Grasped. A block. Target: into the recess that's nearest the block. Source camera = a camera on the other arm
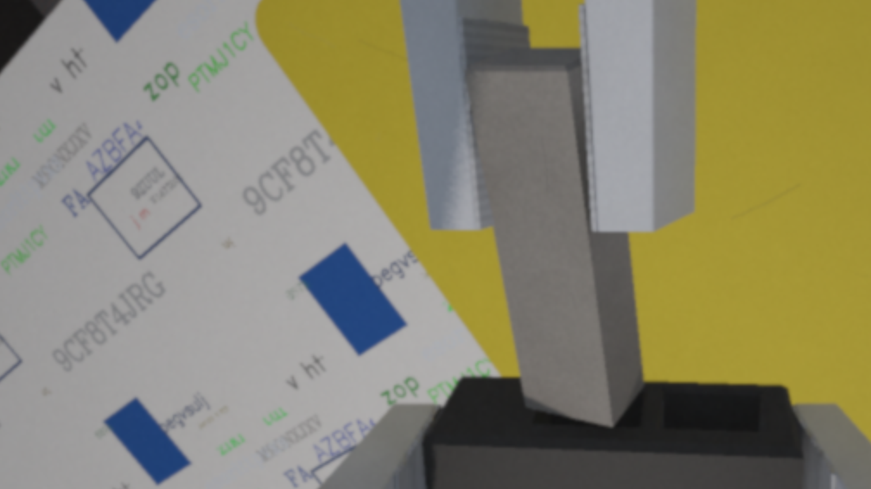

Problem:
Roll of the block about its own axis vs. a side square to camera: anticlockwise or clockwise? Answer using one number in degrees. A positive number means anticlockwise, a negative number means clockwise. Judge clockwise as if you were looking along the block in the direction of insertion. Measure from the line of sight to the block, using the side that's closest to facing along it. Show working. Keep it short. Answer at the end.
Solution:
Across its tip, its midline runs from [548, 391] to [625, 407]
Square to the camera, that would run from [542, 406] to [630, 392]
So it's rolled about 33° clockwise
Answer: -33
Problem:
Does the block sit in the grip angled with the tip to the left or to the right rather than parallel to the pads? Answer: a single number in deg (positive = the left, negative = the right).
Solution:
3
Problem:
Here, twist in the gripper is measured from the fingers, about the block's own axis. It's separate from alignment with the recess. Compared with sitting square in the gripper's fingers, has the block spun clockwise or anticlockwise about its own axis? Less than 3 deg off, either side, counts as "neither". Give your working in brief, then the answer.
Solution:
Across its tip, its midline runs from [548, 391] to [625, 407]
Square in the fingers, that would run from [546, 393] to [627, 405]
So it's rolled about 6° clockwise
Answer: clockwise
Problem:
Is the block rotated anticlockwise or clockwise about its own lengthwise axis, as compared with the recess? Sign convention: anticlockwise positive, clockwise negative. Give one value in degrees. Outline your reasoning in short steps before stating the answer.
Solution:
Across its tip, its midline runs from [548, 391] to [625, 407]
Matched to the recess, that would run from [542, 400] to [630, 397]
So it's rolled about 22° clockwise
Answer: -22
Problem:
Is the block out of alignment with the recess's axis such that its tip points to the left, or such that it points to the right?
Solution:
right
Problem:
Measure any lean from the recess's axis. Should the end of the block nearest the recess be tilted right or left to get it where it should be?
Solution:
left
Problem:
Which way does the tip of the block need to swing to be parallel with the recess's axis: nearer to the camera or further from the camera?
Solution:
nearer
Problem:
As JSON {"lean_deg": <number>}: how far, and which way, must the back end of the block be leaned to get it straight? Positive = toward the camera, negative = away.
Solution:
{"lean_deg": -6}
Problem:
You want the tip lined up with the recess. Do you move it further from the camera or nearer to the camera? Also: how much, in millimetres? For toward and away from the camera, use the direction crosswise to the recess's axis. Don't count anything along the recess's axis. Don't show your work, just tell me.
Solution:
further, 2.4 mm
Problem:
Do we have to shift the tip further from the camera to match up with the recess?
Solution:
yes
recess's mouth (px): [592, 404]
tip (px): [586, 399]
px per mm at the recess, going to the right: 5.4
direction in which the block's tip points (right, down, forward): [0.10, 0.89, 0.44]
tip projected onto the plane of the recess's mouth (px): [586, 411]
